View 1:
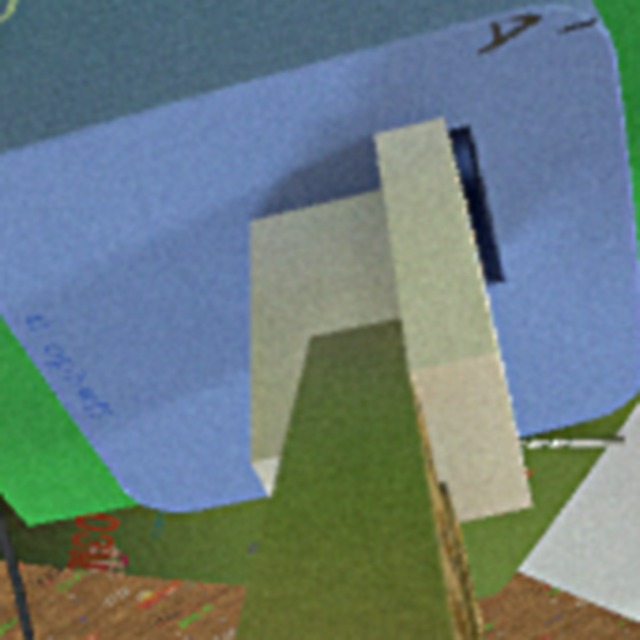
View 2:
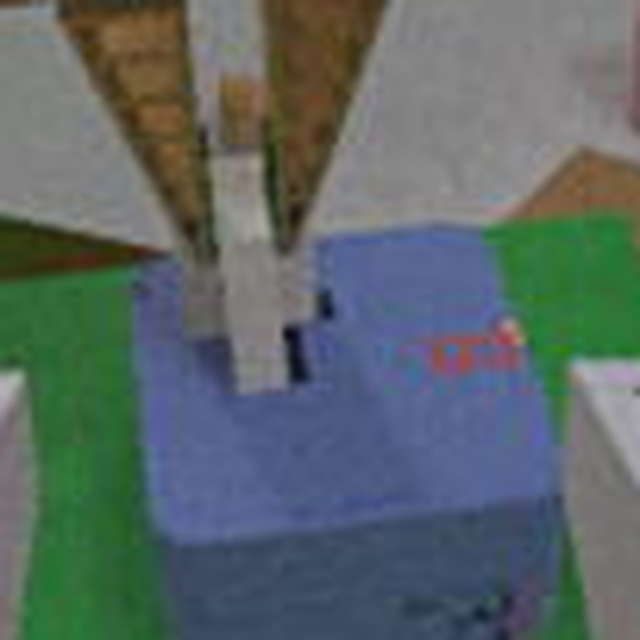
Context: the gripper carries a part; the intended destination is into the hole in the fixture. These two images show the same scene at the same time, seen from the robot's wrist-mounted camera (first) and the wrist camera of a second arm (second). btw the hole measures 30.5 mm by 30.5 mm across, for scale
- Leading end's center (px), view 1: (361, 225)
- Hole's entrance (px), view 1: (383, 237)
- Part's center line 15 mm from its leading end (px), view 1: (370, 301)
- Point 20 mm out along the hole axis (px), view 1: (402, 342)
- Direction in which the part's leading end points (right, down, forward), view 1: [-0.04, -0.65, 0.76]
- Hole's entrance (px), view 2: (272, 339)
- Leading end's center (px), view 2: (256, 345)
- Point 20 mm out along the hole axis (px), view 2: (266, 268)
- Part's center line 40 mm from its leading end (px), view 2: (238, 200)
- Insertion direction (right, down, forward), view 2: [0.03, 0.75, 0.67]
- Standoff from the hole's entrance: 0.6 mm
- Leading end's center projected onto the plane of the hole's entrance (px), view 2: (256, 347)
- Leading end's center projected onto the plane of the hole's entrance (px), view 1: (361, 222)
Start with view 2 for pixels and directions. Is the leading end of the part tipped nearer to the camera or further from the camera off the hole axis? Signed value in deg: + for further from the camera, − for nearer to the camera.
+1
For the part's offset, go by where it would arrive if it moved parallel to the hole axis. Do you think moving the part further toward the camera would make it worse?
Yes
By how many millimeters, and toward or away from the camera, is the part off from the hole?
2.5 mm toward the camera.
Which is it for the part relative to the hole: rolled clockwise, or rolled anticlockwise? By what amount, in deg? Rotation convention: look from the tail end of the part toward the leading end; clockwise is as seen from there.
0°
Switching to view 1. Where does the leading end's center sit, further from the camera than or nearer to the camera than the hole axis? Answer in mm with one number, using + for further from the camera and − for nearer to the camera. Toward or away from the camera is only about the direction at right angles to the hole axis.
-3.5
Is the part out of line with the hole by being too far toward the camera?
Yes
